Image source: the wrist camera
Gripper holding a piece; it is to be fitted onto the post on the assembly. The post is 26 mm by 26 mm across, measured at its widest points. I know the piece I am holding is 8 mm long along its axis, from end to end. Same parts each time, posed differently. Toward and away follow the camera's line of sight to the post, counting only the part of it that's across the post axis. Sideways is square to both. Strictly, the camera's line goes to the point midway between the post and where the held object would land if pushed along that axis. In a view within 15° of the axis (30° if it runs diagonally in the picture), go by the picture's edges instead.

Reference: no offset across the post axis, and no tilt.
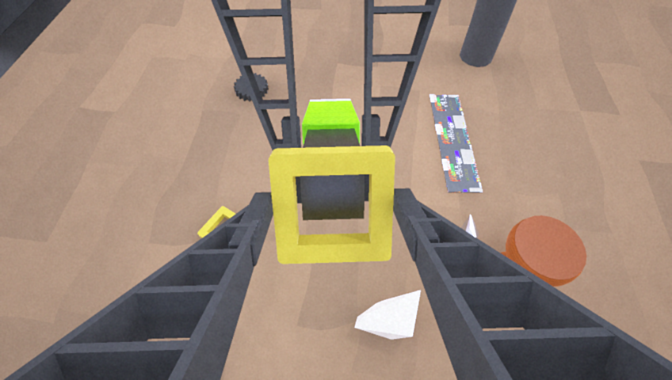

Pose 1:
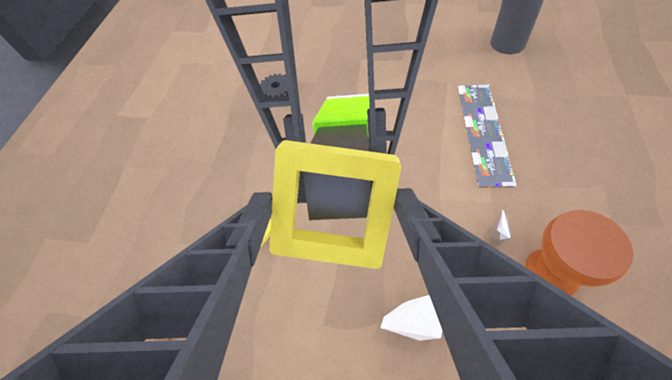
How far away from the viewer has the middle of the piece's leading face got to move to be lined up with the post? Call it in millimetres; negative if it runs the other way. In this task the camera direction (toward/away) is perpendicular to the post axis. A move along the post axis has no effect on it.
-3
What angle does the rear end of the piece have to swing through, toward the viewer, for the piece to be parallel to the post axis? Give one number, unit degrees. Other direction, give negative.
0
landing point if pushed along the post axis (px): [334, 195]

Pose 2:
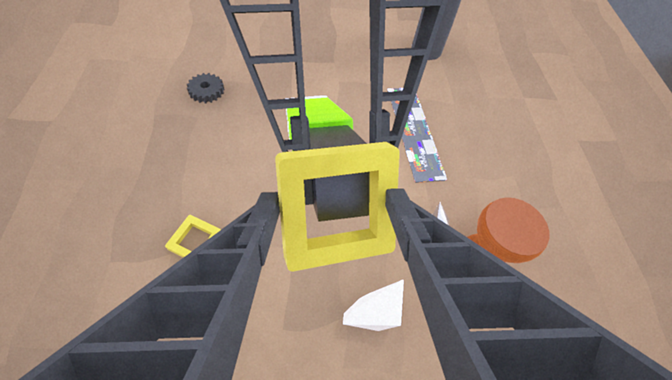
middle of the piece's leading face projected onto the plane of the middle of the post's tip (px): [332, 193]

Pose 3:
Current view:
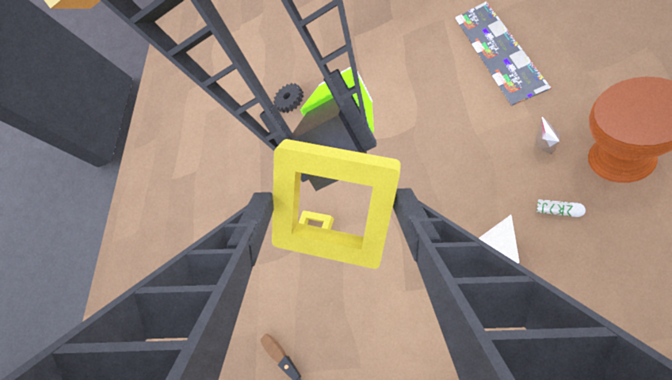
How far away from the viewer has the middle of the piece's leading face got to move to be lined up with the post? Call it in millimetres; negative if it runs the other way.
-8
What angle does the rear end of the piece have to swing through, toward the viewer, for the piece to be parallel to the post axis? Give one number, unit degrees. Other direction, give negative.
6
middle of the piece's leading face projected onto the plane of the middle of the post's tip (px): [339, 175]

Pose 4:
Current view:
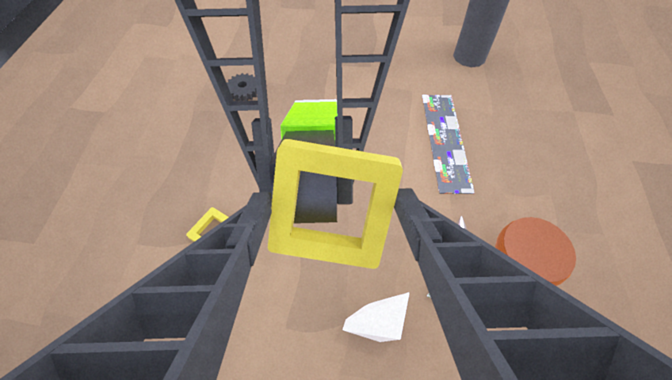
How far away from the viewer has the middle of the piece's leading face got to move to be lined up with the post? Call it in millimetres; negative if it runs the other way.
1
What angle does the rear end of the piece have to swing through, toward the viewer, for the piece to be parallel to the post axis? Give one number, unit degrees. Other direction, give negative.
3
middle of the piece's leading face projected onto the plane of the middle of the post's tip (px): [332, 193]
